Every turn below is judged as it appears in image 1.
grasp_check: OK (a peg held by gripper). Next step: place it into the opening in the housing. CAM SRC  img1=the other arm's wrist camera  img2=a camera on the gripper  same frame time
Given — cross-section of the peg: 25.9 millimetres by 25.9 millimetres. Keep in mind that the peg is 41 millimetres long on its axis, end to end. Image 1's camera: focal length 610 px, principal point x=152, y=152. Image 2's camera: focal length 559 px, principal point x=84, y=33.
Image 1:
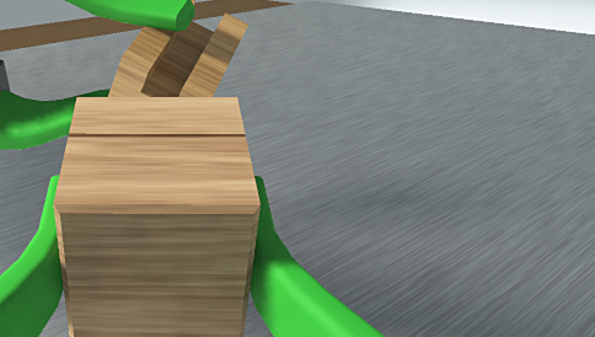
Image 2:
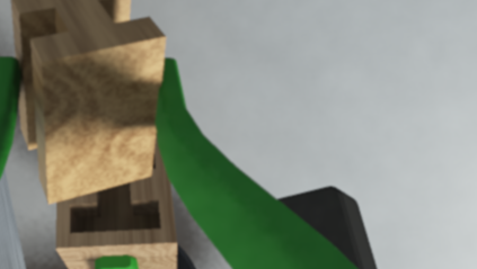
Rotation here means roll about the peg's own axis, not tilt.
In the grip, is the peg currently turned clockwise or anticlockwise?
clockwise
